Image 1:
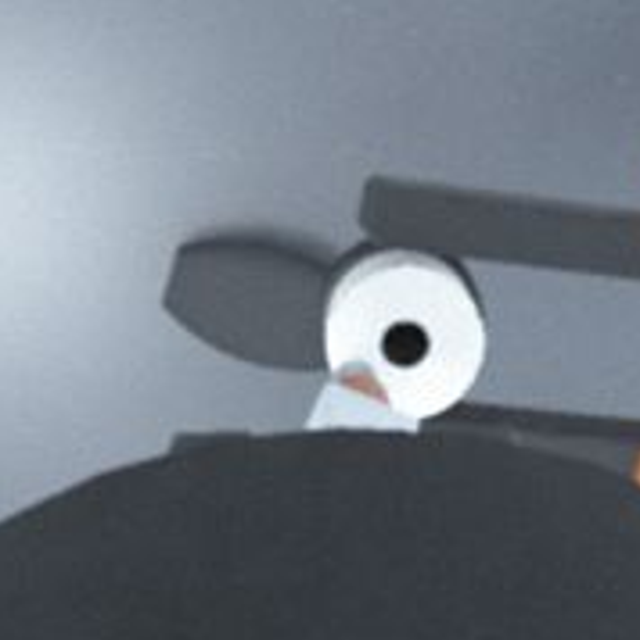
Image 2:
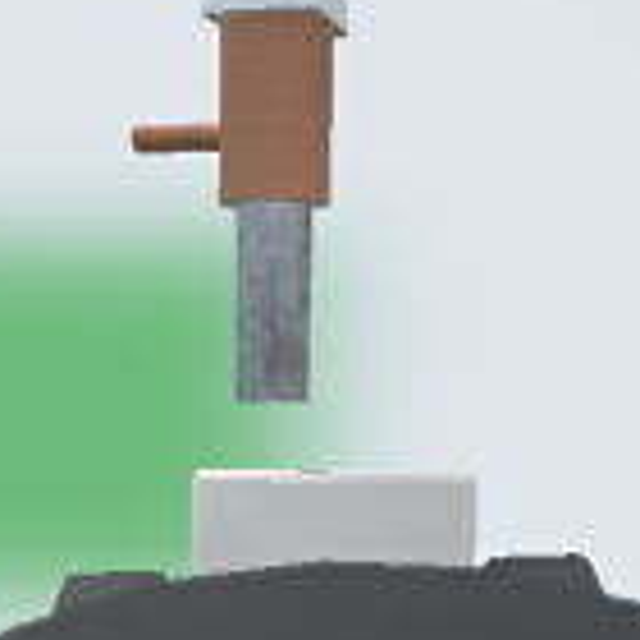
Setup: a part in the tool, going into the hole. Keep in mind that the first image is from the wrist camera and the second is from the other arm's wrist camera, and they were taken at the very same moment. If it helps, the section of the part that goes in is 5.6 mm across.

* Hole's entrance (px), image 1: (405, 344)
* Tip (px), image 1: (354, 379)
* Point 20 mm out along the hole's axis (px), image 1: (413, 379)
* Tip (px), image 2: (271, 402)
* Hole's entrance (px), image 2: (334, 471)
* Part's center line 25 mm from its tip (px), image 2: (276, 50)
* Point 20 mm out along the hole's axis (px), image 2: (339, 180)
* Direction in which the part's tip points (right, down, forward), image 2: [-0.01, 0.99, 0.10]
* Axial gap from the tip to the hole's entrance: 4.9 mm
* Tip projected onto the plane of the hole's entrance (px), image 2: (270, 469)
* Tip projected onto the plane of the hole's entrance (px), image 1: (354, 371)

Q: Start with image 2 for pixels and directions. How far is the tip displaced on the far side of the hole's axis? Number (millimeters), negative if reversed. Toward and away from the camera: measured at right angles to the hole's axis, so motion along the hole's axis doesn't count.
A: 5.9

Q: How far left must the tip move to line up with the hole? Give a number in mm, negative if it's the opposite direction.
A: -4.6

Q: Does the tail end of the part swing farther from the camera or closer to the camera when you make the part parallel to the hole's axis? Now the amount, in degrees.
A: 0°

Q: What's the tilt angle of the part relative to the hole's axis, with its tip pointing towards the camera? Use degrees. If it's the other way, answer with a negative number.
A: 0

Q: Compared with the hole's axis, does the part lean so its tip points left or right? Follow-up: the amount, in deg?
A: 0°
